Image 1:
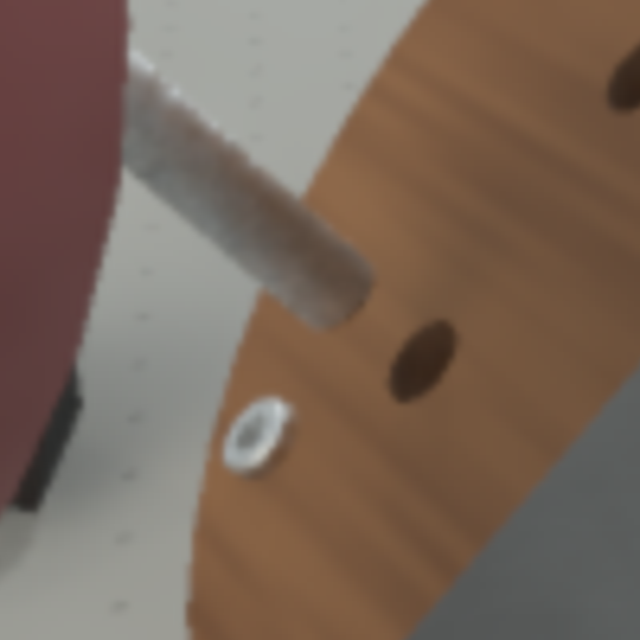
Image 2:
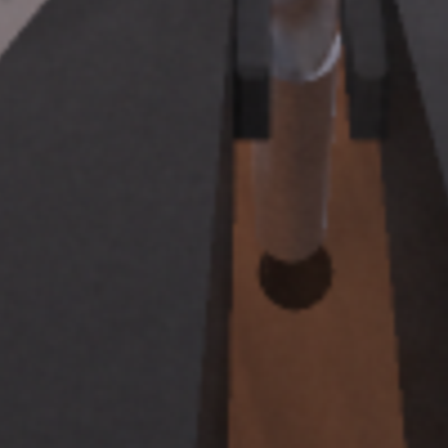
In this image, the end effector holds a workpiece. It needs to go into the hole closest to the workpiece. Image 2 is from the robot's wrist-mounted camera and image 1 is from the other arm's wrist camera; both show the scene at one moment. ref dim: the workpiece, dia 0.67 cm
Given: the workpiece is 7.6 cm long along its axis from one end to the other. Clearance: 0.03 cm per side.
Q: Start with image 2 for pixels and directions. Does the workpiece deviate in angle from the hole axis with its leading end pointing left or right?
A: left

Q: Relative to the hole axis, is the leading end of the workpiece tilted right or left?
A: left

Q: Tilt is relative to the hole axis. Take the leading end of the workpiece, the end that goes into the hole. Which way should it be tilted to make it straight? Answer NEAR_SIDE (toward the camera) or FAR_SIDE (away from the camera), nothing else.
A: FAR_SIDE

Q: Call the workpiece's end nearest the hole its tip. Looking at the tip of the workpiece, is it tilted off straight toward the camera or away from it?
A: Toward

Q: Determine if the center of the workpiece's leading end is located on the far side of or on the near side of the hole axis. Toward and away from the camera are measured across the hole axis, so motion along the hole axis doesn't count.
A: far side

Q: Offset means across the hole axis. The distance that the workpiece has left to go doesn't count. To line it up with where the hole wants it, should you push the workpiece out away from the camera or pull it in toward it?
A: Pull in
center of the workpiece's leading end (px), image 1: (346, 300)
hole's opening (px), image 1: (422, 361)
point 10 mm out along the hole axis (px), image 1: (329, 297)
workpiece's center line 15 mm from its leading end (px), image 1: (209, 180)
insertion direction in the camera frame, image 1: [0.58, 0.54, 0.61]
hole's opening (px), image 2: (295, 271)
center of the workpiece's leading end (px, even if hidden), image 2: (290, 228)
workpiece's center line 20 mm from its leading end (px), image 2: (293, 128)
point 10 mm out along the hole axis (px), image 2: (288, 237)
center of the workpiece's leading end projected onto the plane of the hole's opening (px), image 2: (295, 256)
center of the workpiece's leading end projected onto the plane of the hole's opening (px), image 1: (418, 350)
